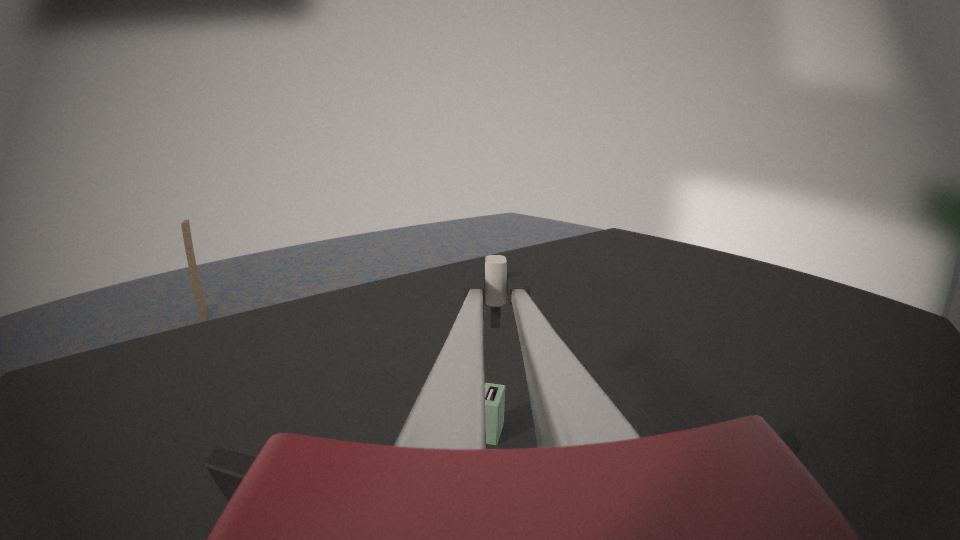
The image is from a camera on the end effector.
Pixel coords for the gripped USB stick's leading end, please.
(494, 322)

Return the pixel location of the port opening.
(491, 393)

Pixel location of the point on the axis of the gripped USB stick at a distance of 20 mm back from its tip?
(495, 284)

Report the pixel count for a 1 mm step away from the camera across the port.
1.1

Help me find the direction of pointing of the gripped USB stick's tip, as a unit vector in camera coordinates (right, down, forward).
[0.00, 0.95, 0.30]

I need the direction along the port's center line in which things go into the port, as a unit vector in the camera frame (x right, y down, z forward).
[0.00, 0.95, 0.30]

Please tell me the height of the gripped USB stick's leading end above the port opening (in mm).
40.8

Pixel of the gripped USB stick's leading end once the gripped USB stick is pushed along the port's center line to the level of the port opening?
(493, 389)

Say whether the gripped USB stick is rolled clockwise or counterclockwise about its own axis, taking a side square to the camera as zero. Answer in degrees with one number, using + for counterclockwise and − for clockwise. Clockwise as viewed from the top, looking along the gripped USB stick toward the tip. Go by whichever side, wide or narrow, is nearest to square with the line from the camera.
+2.7

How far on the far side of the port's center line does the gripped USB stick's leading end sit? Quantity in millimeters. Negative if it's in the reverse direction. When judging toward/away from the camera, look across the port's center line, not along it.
+3.8

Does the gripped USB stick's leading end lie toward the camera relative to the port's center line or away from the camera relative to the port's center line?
Away

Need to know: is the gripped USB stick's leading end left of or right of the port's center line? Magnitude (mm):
0.9 mm right

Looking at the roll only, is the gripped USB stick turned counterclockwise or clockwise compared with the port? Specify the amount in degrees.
14.7° counterclockwise

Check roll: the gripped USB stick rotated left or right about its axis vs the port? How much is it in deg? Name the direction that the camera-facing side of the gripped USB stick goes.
14.7° right

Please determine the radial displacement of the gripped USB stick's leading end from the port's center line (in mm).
3.9
